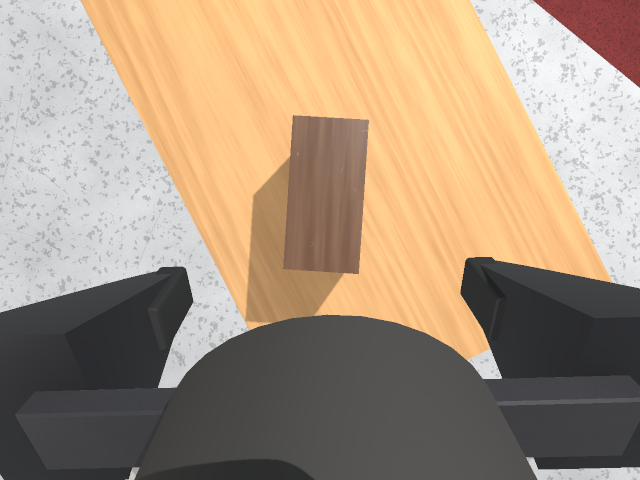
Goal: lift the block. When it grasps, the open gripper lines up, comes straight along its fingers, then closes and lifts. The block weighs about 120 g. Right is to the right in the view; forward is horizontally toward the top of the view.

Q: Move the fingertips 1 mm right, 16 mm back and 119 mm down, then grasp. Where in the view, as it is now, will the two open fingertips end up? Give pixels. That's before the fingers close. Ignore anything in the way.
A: (259, 283) and (394, 279)

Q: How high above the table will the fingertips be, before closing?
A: 15 mm

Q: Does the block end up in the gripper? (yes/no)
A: no
